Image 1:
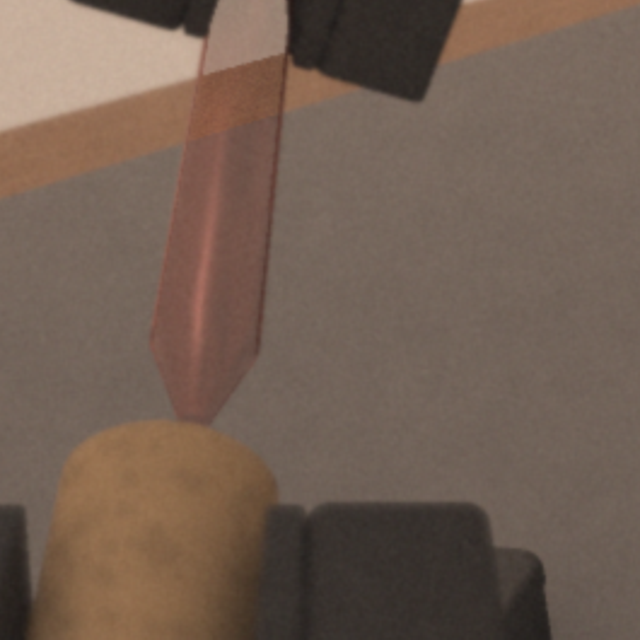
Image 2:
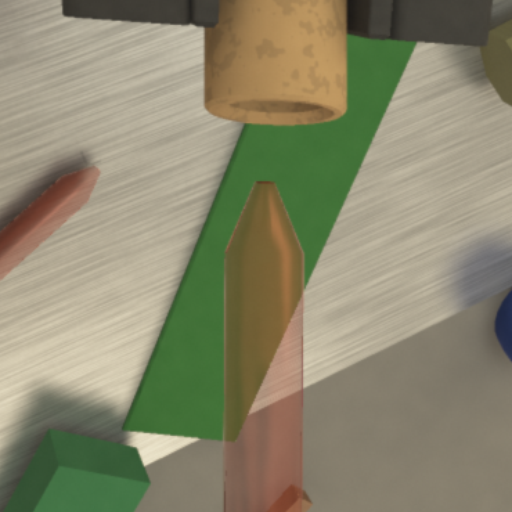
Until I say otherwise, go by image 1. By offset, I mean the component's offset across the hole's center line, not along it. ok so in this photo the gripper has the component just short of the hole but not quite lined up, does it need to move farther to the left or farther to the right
farther to the left
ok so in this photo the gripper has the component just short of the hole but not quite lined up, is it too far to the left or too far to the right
too far to the right
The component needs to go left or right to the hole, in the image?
Left
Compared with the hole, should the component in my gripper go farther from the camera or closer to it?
It should go closer to the camera.
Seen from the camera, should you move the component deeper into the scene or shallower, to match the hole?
Shallower
